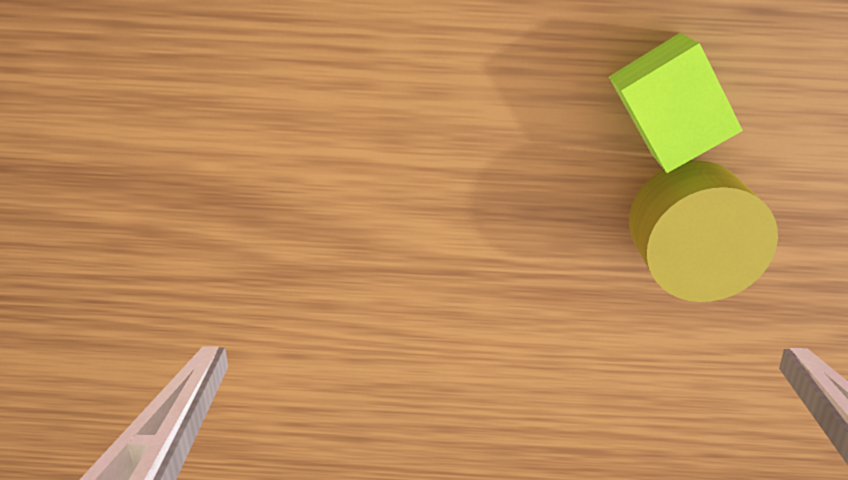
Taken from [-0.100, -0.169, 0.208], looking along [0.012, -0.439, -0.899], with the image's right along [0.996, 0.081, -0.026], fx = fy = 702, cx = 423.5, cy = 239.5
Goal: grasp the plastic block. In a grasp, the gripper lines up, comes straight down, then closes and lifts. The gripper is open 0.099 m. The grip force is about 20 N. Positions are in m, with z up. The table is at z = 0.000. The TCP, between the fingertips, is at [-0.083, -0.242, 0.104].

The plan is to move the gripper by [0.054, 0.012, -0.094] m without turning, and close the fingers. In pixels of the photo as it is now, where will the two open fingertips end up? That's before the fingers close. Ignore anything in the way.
[498, 150] and [839, 148]

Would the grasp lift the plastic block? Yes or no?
No
